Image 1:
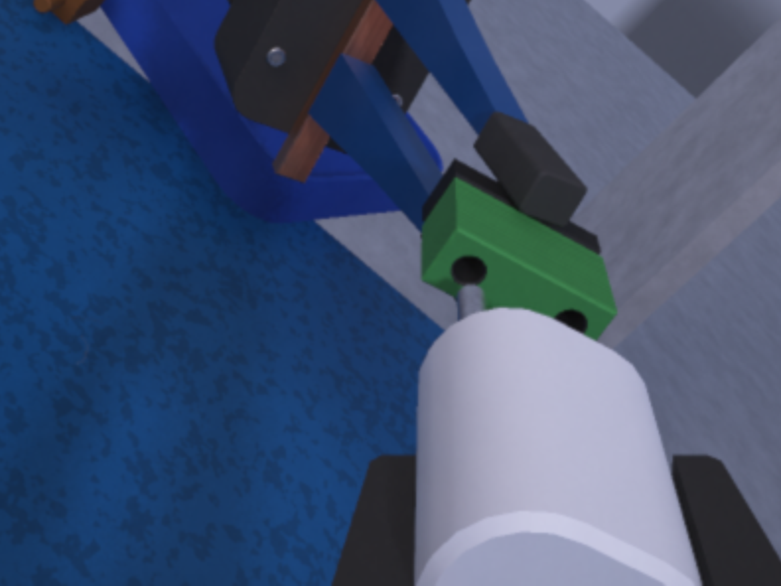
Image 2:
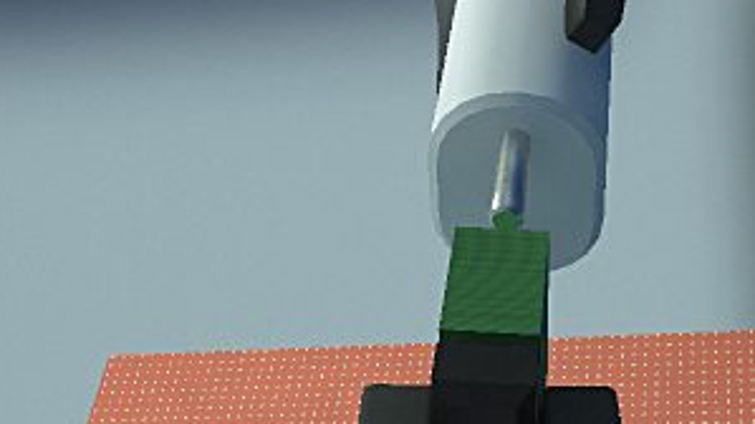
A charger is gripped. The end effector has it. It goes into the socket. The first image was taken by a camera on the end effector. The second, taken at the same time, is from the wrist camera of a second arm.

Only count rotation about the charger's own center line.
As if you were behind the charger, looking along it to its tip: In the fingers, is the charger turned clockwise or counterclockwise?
Clockwise
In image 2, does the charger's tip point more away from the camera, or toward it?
Toward
